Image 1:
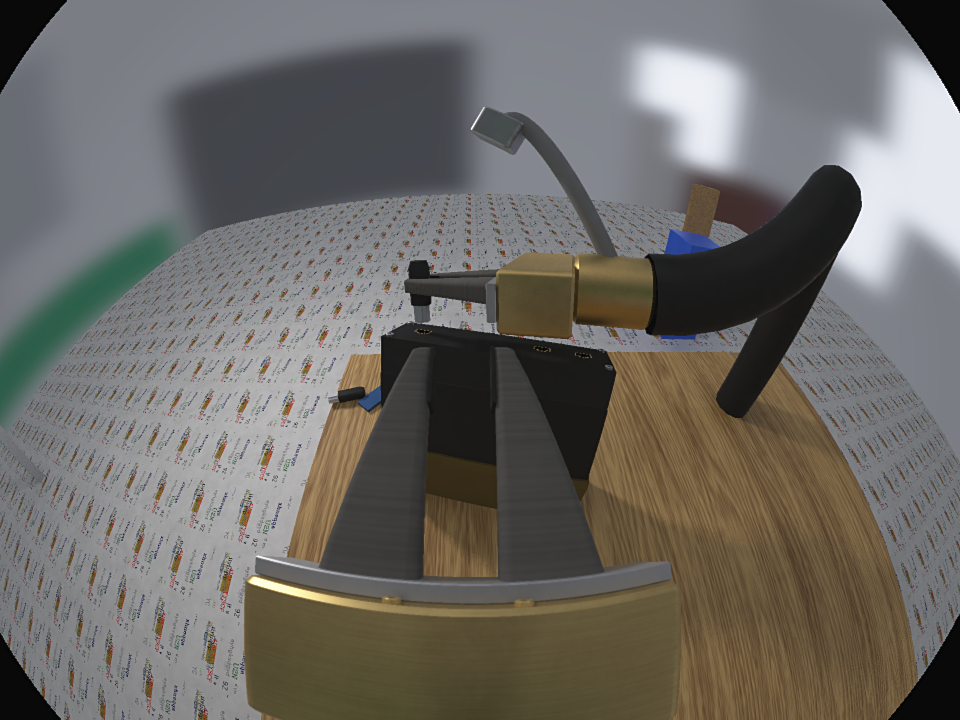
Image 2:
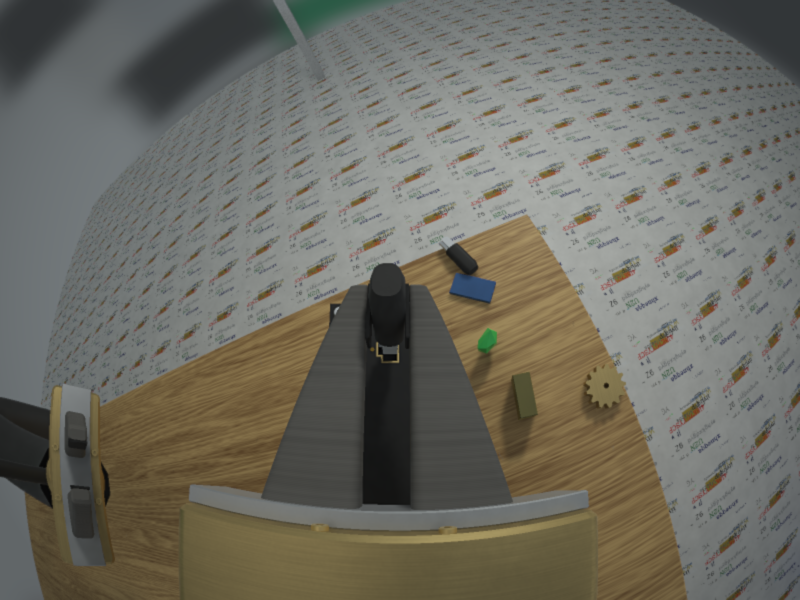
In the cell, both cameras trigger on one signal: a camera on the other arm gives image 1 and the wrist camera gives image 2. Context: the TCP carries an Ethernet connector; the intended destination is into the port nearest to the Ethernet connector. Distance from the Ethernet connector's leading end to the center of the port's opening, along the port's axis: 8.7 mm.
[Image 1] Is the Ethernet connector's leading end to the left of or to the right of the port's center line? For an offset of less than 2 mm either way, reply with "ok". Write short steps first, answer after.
Tip at x=422, y=321, port at x=423, y=331
Gap along the axis ≈ 8.7 mm
Pushed straight in, it lands at x=422, y=331
Its miss has a component of 0.8 px to the left
Scale that way ≈ 1.16 px/mm
Offset = 0.8 / 1.16 = 0.7 mm
Answer: ok

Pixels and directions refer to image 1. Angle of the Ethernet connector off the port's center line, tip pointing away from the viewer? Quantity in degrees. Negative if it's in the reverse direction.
3

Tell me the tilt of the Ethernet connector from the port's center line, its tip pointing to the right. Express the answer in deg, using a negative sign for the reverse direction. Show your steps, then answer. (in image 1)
Tip at x=422, y=321
50 mm back along its center line: x=418, y=263
If it were straight, that would be at x=425, y=262
The difference has a component of 7.3 px to the left
At about 1.22 px/mm, that's 7.3 / 1.22 = 6.0 mm
Its rear end leans asin(6.0 / 50) = 7° that way, so its tip points to the right
Answer: 7
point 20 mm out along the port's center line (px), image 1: x=424, y=308
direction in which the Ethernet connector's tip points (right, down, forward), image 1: [0.03, 0.92, 0.40]
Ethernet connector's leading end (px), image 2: x=390, y=342
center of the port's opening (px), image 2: x=389, y=349
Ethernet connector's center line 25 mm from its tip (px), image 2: x=389, y=317
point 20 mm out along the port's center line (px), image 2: x=392, y=335
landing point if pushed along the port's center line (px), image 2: x=389, y=348

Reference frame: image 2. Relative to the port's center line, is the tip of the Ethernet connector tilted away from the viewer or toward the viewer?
toward

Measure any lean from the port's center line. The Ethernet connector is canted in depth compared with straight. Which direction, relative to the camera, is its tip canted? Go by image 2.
Toward the camera
